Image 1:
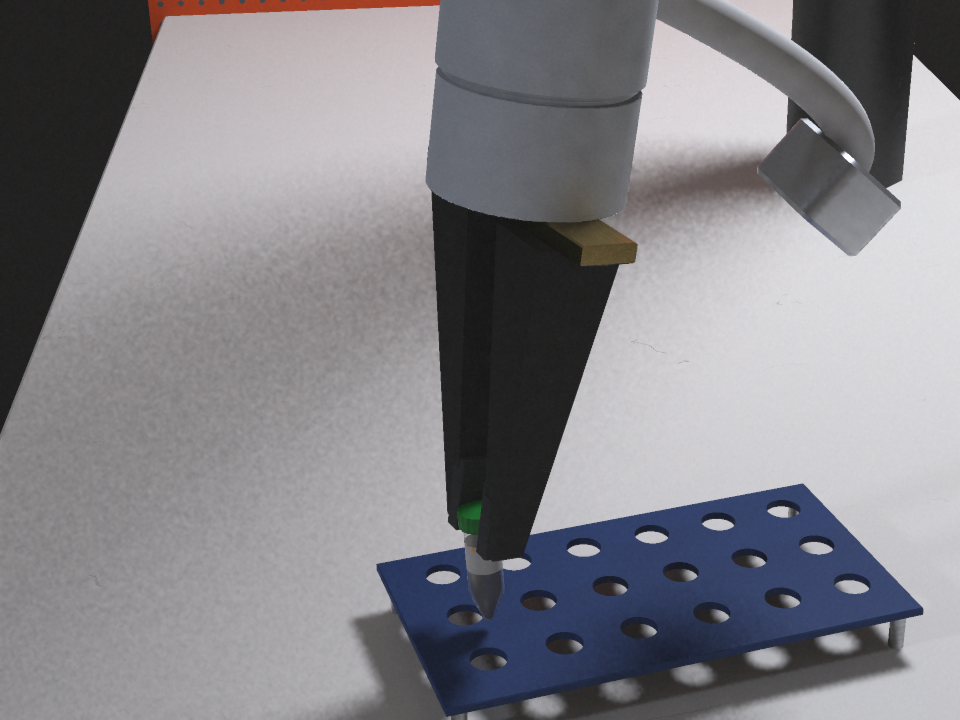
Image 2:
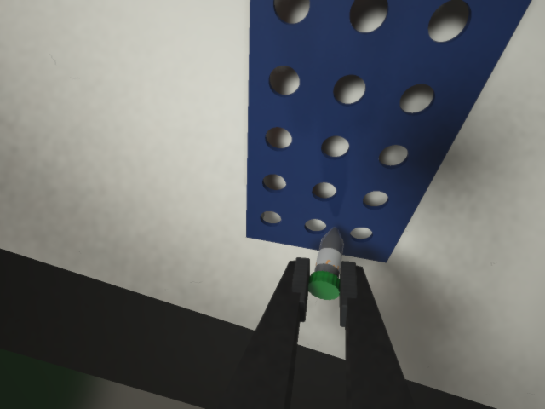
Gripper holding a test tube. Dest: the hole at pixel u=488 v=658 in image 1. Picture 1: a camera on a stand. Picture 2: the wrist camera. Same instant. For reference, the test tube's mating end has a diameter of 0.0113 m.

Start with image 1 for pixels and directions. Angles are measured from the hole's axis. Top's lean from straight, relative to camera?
6° away from the camera.
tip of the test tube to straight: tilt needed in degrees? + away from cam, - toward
+6°
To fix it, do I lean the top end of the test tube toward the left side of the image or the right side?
Right side
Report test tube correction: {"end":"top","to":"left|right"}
{"end":"top","to":"right"}
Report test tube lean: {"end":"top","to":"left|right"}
{"end":"top","to":"left"}
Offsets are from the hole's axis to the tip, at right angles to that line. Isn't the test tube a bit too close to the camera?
No
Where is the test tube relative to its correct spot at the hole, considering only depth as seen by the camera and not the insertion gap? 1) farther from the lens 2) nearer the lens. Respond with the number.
1
